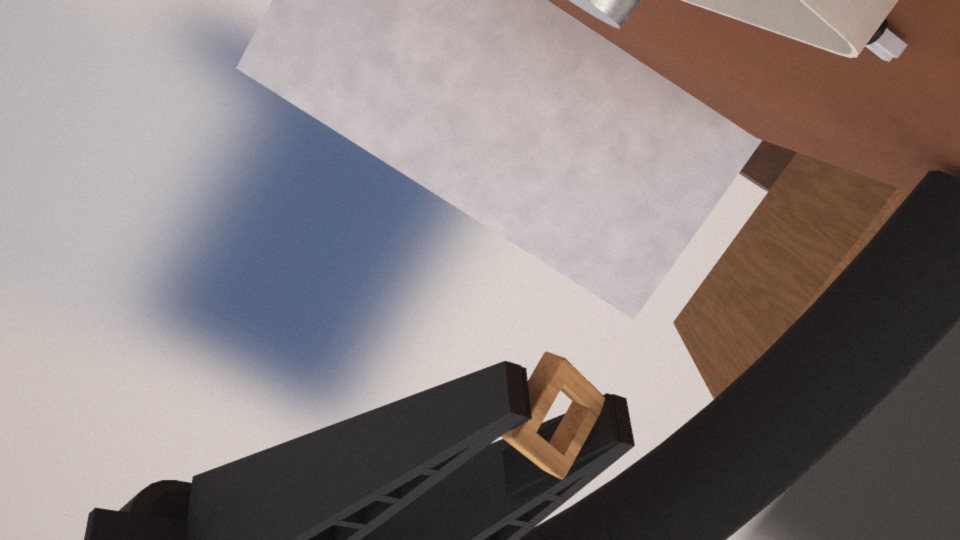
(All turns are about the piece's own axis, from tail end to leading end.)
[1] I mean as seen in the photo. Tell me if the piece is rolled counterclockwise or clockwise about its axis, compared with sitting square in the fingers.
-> Clockwise

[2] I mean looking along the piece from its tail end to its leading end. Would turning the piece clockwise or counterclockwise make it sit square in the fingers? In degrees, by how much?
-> Clockwise, 18°

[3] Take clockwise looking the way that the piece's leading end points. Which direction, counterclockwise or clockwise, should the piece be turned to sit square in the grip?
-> Clockwise
